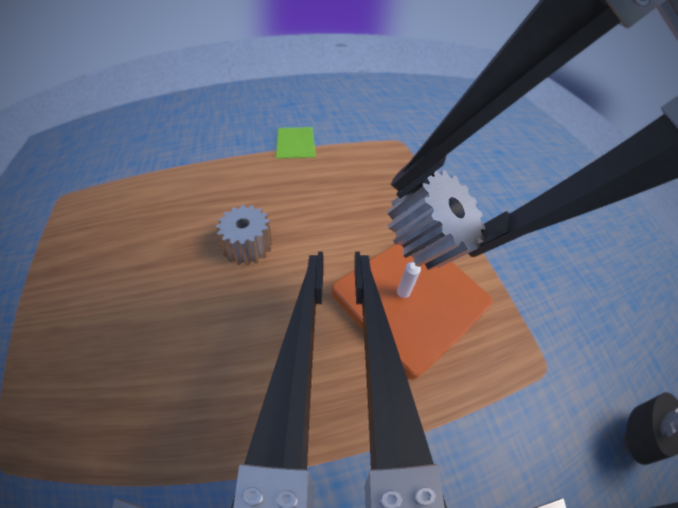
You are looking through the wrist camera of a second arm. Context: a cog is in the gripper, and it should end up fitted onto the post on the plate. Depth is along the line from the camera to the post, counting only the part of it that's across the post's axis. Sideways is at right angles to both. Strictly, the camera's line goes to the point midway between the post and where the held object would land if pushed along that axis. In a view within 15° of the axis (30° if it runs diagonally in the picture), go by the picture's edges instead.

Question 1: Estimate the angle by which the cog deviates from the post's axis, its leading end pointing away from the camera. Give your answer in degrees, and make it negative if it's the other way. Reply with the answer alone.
2
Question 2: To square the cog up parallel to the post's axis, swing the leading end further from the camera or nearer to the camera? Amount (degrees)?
Nearer, 2°
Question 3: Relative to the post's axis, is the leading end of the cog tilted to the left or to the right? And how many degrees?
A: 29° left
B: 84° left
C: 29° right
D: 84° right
A
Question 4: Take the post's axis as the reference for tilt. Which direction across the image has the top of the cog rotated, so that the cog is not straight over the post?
Right
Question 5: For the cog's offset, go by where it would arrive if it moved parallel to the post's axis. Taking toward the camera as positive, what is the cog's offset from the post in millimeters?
11 mm
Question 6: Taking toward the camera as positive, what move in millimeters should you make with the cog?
-11 mm
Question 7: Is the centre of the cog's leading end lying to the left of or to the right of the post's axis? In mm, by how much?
Left, 3 mm
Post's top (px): (414, 266)
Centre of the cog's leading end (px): (419, 231)
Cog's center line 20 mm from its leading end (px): (456, 207)
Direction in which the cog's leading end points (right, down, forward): [-0.48, 0.37, 0.80]
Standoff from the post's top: 33 mm
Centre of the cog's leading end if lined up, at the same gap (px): (433, 217)
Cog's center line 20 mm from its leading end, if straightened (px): (433, 192)
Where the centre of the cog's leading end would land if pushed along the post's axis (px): (401, 279)
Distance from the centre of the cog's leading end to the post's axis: 11 mm
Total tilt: 29°
